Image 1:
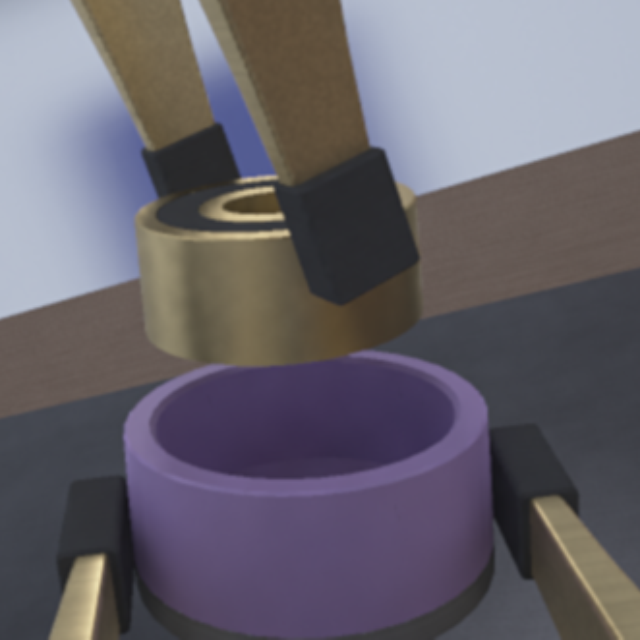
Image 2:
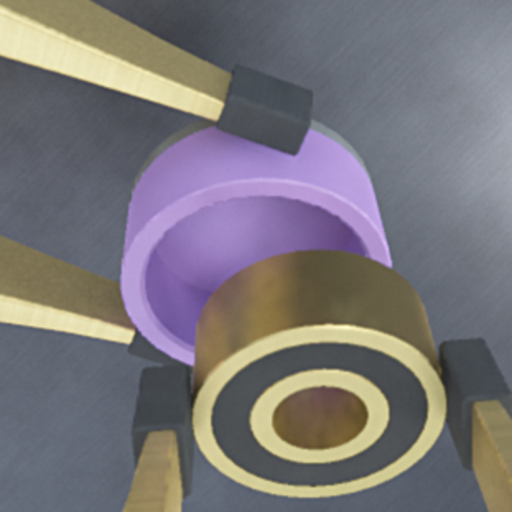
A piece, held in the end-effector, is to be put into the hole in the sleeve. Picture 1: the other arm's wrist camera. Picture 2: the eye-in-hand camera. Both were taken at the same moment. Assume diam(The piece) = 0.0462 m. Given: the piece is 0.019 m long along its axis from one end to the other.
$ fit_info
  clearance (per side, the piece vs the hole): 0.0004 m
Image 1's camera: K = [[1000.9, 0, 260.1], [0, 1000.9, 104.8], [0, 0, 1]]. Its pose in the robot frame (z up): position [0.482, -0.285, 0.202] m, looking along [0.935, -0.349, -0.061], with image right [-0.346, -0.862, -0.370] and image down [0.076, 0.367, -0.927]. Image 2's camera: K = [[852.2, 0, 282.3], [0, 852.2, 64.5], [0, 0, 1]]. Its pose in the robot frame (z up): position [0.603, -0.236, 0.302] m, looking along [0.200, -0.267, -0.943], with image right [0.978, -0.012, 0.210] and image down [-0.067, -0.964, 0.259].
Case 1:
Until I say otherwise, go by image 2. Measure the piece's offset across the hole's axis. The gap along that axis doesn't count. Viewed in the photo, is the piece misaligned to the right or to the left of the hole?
Right
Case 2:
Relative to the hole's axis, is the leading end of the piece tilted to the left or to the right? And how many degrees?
Right, 1°
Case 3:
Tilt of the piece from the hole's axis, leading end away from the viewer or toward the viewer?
Away
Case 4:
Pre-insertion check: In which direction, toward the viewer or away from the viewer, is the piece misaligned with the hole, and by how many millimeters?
Away from the viewer, 2.9 mm
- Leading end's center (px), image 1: x=283, y=312
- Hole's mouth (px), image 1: x=303, y=408
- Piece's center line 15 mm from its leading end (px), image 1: x=276, y=224
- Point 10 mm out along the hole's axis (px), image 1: x=299, y=346
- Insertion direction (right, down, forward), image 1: [0.07, 0.99, 0.09]
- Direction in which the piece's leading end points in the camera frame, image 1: [0.09, 0.99, 0.12]
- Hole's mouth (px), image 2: x=257, y=285
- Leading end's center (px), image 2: x=311, y=337
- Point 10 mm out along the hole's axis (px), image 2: x=260, y=322
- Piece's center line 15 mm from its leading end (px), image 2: x=318, y=400
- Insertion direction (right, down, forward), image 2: [-0.07, -0.52, 0.85]
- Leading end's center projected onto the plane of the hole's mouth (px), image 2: x=305, y=290
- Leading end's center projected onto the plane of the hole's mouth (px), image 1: x=289, y=385
